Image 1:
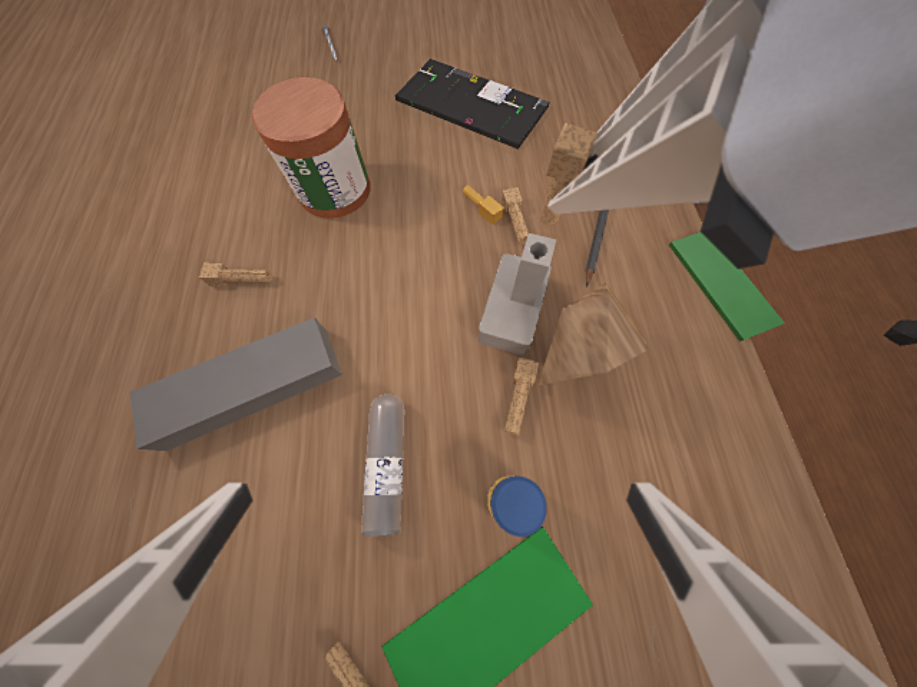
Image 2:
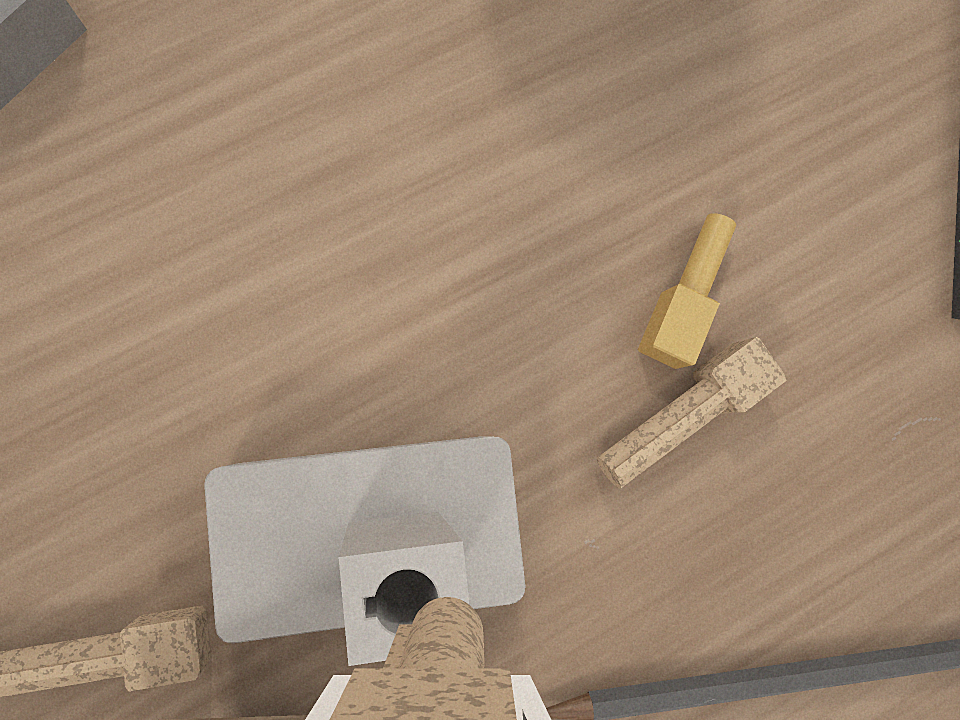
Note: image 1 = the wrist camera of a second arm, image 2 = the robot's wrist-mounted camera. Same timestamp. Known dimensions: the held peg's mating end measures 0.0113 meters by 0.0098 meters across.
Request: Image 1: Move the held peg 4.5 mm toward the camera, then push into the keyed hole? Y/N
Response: No. Swing the held peg's tail end 8° away from the camera, pivoting on its tip. Turn it 6° counterclockwise, as seen from its tail end. Then make that move, and push it straight in.
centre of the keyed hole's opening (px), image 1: (538, 249)
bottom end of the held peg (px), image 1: (549, 217)
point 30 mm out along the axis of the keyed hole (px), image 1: (550, 213)
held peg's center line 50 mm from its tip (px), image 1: (575, 143)
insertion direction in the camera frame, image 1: [0.01, 0.36, 0.93]
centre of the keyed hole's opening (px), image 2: (406, 602)
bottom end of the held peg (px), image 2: (447, 633)
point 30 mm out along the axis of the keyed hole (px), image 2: (416, 654)
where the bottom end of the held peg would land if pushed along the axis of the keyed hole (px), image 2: (434, 599)
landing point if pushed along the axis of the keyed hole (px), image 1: (540, 243)
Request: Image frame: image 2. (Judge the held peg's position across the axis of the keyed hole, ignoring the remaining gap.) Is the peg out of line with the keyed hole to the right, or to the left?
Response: right
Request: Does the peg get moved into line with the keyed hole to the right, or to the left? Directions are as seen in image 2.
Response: left
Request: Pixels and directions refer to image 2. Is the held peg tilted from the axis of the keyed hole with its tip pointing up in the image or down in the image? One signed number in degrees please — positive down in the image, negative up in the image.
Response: -1
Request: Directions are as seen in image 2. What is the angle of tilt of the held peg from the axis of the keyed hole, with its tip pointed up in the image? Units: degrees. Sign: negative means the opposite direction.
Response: 1
